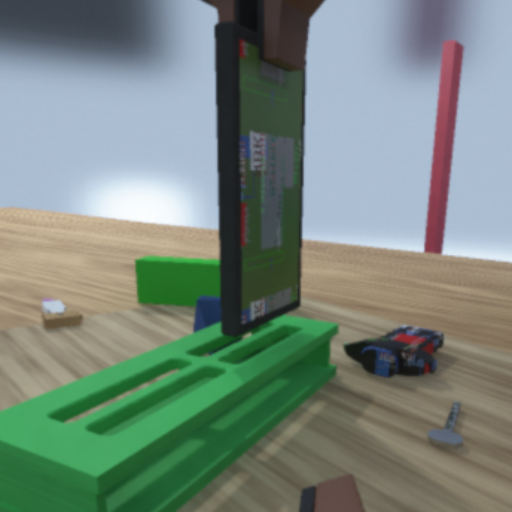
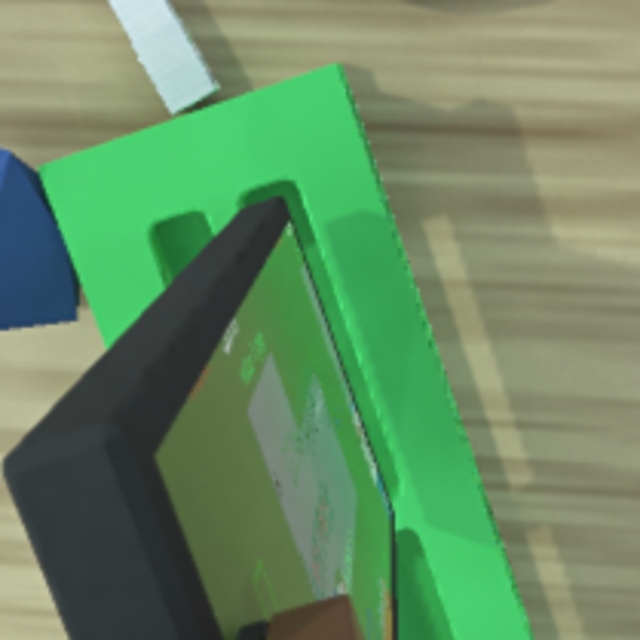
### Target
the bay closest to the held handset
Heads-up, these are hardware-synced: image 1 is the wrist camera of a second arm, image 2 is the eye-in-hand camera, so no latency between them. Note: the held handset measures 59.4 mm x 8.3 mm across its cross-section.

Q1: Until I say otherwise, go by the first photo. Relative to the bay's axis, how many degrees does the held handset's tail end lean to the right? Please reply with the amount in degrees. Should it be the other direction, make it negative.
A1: 0.0
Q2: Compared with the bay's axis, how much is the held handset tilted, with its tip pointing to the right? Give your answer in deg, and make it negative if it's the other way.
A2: 0.0
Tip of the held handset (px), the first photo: (264, 320)
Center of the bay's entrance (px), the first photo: (264, 342)
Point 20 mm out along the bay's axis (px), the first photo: (264, 300)
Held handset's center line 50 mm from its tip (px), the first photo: (265, 210)
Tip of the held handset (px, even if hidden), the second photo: (318, 365)
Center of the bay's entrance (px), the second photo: (322, 348)
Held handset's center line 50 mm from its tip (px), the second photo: (295, 476)
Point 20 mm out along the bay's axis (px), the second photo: (315, 381)
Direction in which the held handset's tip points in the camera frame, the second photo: [0.06, -0.17, 0.98]
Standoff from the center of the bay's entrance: 11 mm
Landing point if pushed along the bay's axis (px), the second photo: (322, 348)
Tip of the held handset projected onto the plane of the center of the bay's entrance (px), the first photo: (264, 342)
